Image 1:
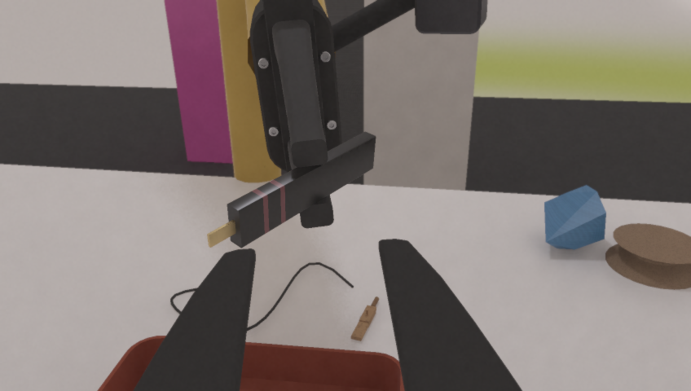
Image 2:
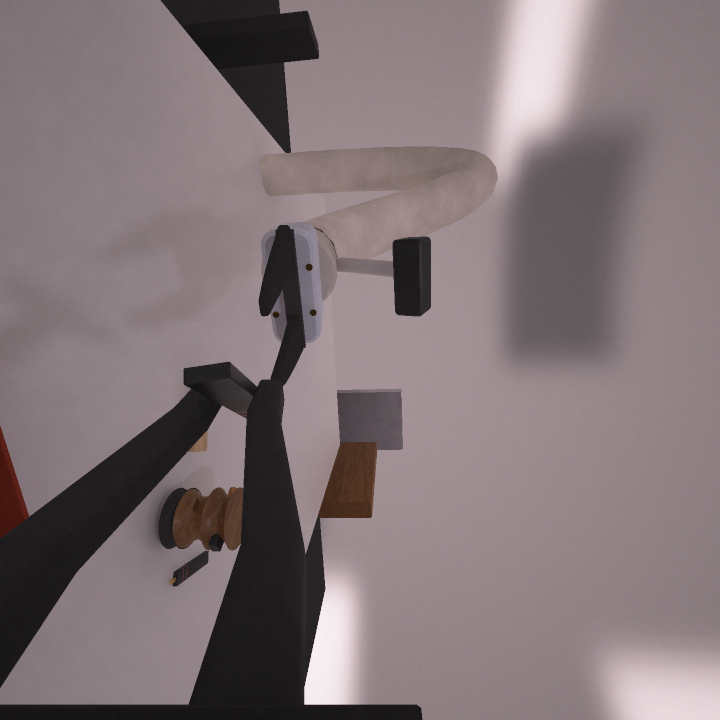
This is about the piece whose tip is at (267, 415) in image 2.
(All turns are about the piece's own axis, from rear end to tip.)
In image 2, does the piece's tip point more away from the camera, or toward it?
away
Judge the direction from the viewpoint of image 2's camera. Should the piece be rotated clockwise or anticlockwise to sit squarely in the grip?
clockwise
